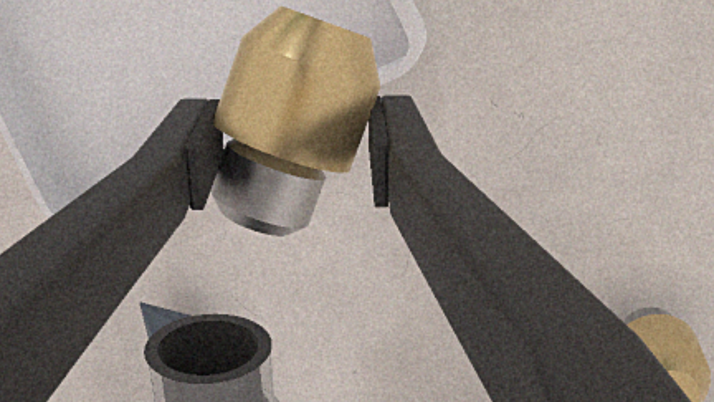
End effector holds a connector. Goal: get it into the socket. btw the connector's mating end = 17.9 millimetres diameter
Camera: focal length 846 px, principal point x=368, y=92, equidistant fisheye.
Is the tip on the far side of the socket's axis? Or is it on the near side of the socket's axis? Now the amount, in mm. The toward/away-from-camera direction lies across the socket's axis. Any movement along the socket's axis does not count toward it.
2.9 mm to the far side
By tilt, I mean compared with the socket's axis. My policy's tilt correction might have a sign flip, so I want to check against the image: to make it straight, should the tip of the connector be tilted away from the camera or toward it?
The tip should be tilted away from the camera.
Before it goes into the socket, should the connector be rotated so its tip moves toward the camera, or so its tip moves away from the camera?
It should be rotated so its tip moves away from the camera.
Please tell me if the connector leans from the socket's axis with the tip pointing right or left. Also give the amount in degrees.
22.5° left
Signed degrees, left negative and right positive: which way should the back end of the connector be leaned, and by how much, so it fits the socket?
-22.5°
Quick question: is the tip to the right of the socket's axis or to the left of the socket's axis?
right
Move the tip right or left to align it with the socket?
left
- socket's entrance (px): x=207, y=346
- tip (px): x=254, y=221
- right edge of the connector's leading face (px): x=288, y=231
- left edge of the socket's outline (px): x=157, y=350
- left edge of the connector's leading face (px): x=220, y=210
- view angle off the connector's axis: 75.5°
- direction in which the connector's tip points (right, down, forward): [-0.34, 0.94, 0.06]
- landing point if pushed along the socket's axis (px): x=262, y=334
